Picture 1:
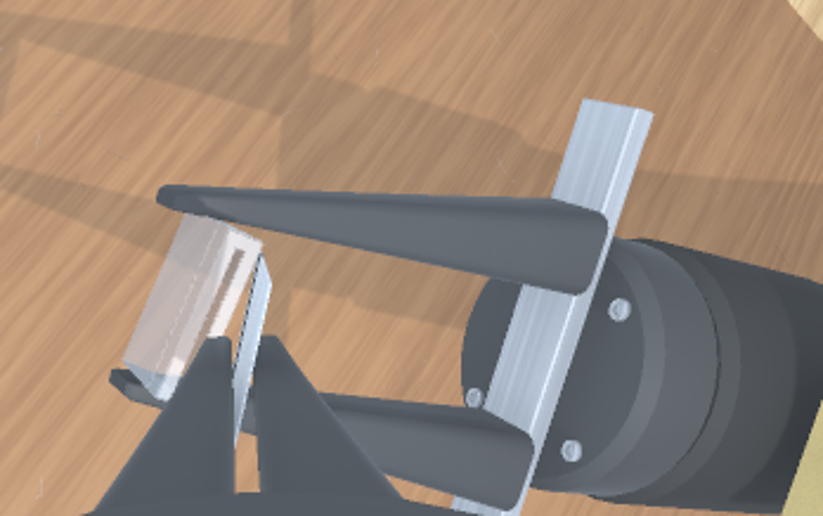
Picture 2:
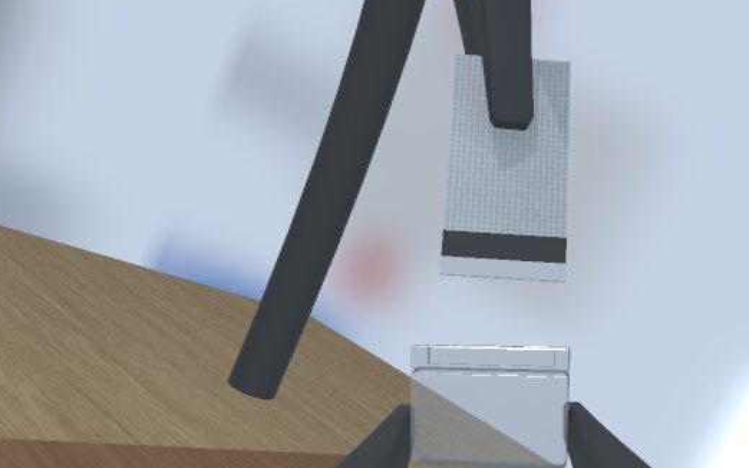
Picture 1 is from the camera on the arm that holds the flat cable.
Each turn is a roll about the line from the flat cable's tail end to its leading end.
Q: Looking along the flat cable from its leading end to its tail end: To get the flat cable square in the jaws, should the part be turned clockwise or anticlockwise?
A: Clockwise
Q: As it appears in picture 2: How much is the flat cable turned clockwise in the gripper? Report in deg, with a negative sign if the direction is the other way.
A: -15
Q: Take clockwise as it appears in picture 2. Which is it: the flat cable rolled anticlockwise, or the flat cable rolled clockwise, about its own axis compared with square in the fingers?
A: Anticlockwise
